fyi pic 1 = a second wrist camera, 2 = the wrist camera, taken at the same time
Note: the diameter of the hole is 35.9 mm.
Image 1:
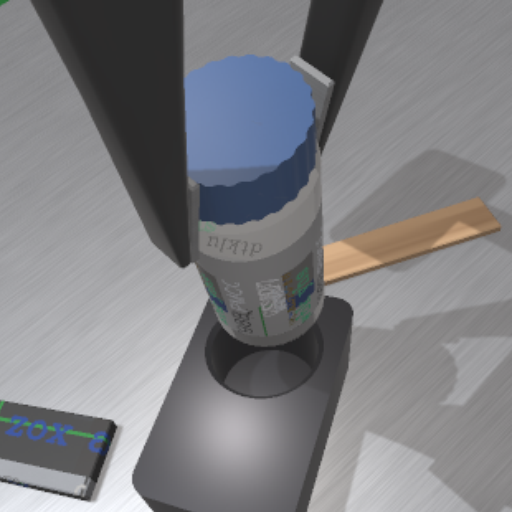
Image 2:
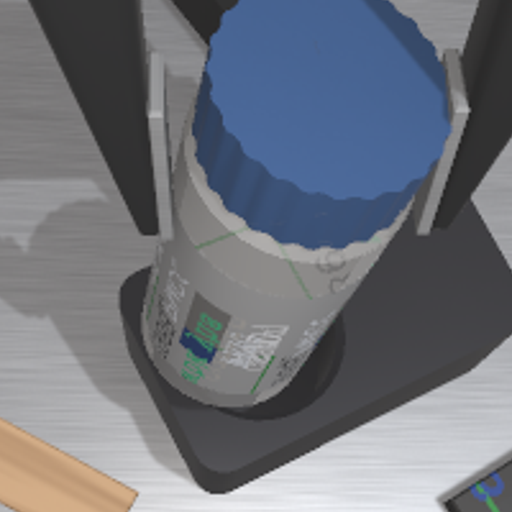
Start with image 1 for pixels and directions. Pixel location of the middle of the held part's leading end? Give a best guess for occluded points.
(268, 299)

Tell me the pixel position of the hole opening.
(263, 346)

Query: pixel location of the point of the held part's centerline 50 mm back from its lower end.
(247, 197)

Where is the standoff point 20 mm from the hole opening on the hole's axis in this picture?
(257, 309)

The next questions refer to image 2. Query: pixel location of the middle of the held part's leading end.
(223, 332)

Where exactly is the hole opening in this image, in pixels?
(258, 335)

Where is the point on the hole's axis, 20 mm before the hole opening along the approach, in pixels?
(267, 301)

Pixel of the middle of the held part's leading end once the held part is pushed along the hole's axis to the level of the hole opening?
(220, 352)

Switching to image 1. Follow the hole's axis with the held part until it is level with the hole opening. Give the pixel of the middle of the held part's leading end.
(271, 324)

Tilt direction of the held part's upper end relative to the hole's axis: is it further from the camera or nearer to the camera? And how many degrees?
nearer, 9.6°

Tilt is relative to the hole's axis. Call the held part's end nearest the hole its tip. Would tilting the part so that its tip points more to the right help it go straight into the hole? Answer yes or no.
no

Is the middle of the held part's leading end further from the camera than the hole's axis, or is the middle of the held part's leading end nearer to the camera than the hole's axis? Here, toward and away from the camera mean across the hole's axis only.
further

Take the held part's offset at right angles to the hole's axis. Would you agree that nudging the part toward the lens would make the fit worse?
No
